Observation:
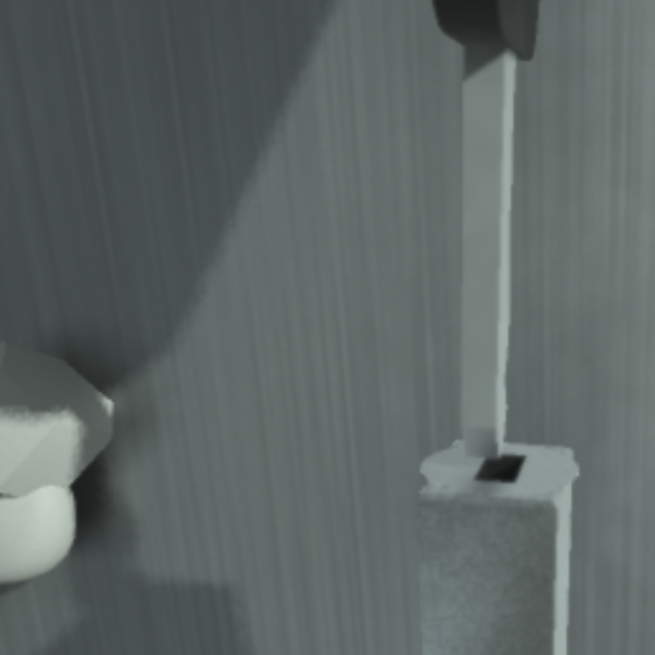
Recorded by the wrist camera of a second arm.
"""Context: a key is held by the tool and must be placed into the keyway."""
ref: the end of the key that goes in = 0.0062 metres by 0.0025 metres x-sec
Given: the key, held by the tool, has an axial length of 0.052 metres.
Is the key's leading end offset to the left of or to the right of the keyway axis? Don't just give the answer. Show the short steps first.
Tip at [484, 454], keyway at [501, 467]
Gap along the axis ≈ 1.2 mm
Pushed straight in, it lands at [484, 468]
Its miss has a component of 16.7 px to the left
Scale that way ≈ 13.09 px/mm
Offset = 16.7 / 13.09 = 1.3 mm
Answer: left

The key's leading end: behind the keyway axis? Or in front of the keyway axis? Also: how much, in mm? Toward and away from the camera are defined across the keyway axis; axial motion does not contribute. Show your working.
Tip at [484, 454], keyway at [501, 467]
Gap along the axis ≈ 1.2 mm
Pushed straight in, it lands at [484, 468]
Its miss has a component of 1.1 px toward the viewer
Scale that way ≈ 4.19 px/mm
Offset = 1.1 / 4.19 = 0.3 mm
Answer: in front, 0.3 mm

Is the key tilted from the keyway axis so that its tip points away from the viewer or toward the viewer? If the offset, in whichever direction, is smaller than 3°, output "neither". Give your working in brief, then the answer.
If it were straight, the key would be seen about 72° from end-on
It's seen about 72° from end-on
Its back end leans 72 - 72 = 0°
Answer: neither

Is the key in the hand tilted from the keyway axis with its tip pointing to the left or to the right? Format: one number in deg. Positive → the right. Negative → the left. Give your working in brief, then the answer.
Tip at [484, 454]
20 mm back along its center line: [489, 168]
If it were straight, that would be at [481, 167]
The difference has a component of 8.4 px to the right
At about 15.19 px/mm, that's 8.4 / 15.19 = 0.6 mm
Its back end leans asin(0.6 / 20) = 2° that way, so its tip points to the left
Answer: -2

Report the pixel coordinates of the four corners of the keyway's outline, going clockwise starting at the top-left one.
[488, 453], [527, 455], [515, 484], [472, 481]

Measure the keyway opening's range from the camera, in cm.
7.2 cm

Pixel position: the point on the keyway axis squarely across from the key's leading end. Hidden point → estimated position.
[501, 453]
